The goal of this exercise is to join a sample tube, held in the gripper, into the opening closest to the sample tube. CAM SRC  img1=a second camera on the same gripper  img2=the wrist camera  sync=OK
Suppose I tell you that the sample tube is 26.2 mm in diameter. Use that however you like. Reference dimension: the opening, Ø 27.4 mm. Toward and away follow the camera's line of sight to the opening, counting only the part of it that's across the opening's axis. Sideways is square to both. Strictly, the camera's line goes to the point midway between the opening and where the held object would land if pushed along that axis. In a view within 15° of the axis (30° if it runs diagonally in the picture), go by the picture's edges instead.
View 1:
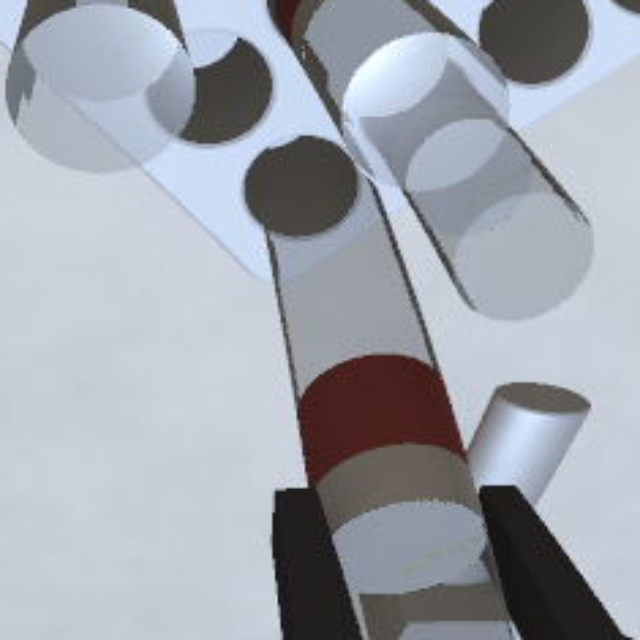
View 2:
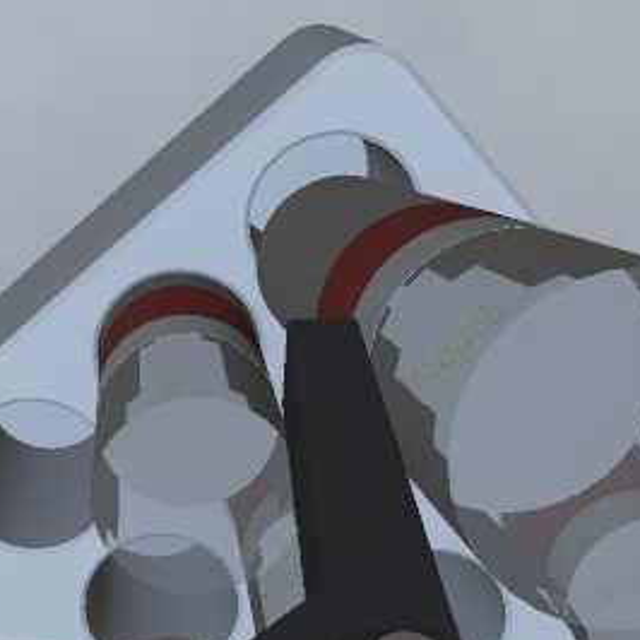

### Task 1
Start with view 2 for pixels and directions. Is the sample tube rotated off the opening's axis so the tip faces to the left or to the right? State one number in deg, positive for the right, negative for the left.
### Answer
-2
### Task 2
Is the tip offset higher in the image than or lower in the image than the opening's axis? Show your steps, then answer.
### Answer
Tip at [341, 261], opening at [334, 221]
Gap along the axis ≈ 15.9 mm
Pushed straight in, it lands at [327, 240]
Its miss has a component of 19.7 px toward the bottom of the picture
Scale that way ≈ 6.12 px/mm
Offset = 19.7 / 6.12 = 3.2 mm
Final answer: lower
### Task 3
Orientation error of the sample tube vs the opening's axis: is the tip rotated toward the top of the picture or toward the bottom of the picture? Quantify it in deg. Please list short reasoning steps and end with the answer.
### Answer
Tip at [341, 261]
50 mm back along its center line: [417, 311]
If it were straight, that would be at [403, 354]
The difference has a component of 42.7 px toward the top of the picture
At about 8.31 px/mm, that's 42.7 / 8.31 = 5.1 mm
Its rear end leans asin(5.1 / 50) = 6° that way, so its tip points toward the bottom of the picture
Final answer: down, 6 degrees
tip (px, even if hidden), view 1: [321, 210]
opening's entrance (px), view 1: [302, 189]
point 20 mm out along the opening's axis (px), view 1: [319, 232]
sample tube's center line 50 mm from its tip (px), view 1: [364, 374]
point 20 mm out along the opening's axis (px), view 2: [353, 246]
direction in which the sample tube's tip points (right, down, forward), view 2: [0.01, -0.21, 0.98]
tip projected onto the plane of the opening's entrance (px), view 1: [307, 177]
